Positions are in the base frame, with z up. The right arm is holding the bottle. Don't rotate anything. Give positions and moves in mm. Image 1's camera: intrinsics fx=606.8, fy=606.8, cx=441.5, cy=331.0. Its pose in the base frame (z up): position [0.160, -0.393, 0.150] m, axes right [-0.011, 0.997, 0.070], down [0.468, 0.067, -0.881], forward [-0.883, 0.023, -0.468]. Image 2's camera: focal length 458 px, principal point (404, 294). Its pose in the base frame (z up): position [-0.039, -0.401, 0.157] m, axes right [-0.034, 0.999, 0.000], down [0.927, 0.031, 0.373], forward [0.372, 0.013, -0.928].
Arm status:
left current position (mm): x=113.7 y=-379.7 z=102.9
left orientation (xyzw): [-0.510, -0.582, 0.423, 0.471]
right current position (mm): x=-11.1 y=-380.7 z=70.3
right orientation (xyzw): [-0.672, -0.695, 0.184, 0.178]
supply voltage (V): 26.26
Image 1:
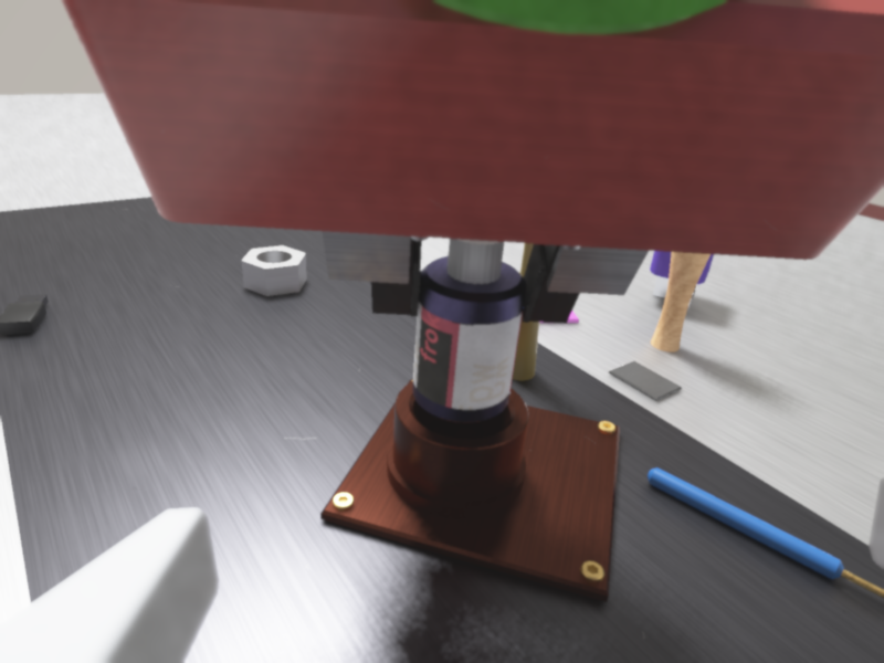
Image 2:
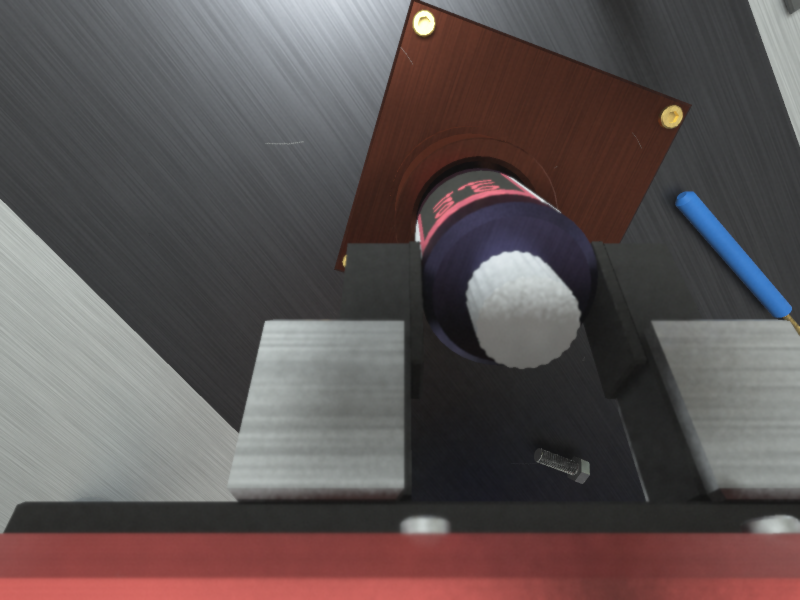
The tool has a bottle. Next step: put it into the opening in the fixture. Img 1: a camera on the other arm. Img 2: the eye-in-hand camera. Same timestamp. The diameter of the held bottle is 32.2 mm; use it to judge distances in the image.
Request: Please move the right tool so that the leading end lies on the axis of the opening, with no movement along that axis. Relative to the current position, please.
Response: x=-0.4 y=0.9 z=0.0
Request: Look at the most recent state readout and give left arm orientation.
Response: [-0.510, -0.582, 0.423, 0.471]
